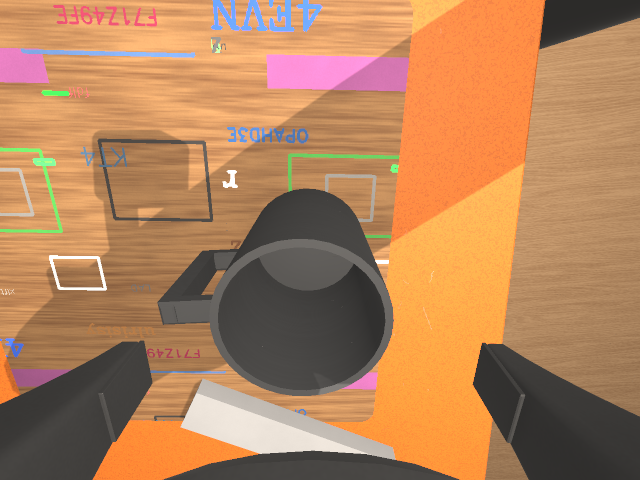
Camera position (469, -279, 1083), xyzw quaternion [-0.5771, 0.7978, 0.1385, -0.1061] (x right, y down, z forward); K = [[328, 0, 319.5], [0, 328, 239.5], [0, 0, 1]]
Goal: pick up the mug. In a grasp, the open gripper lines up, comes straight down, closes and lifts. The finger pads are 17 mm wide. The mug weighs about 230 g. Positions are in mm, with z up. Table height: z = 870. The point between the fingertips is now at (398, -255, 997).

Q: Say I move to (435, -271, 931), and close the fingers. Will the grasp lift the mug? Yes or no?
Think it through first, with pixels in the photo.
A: Open fingertips: (209, 196) and (434, 199)
Their height above the table: 61 mm
Way in: clear.
The fingers overlap it by 36 mm from their tips.
They only catch its edge, so the first finger pushes it aside.
Answer: No

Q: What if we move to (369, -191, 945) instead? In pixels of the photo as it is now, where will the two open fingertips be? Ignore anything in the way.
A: (114, 368) and (319, 369)

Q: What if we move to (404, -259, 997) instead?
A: (153, 345) and (488, 347)

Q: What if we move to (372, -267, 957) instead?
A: (242, 339) and (473, 341)

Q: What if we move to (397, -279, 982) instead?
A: (229, 320) and (524, 322)

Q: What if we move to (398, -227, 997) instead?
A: (73, 383) and (394, 385)

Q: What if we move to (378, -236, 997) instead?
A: (127, 421) and (431, 422)

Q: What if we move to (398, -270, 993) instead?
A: (195, 341) and (515, 343)

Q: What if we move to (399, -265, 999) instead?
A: (174, 356) and (512, 358)
